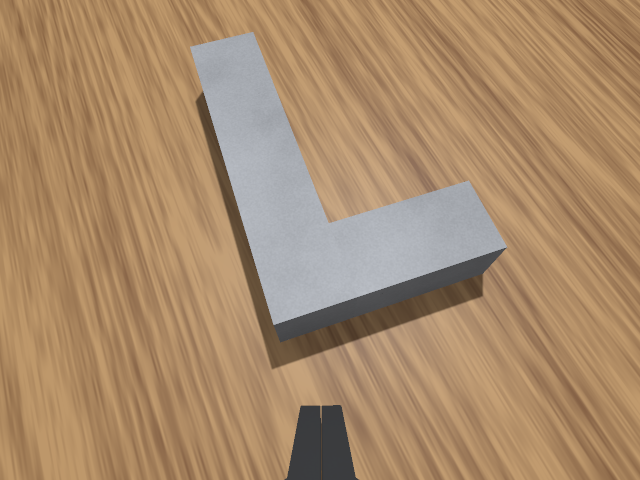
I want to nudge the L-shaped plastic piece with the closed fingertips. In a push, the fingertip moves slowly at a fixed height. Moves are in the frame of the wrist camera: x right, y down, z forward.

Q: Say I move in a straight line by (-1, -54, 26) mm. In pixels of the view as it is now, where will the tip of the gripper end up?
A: (318, 240)

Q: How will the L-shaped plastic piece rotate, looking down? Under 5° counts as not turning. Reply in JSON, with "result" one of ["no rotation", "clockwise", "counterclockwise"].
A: {"result": "no rotation"}
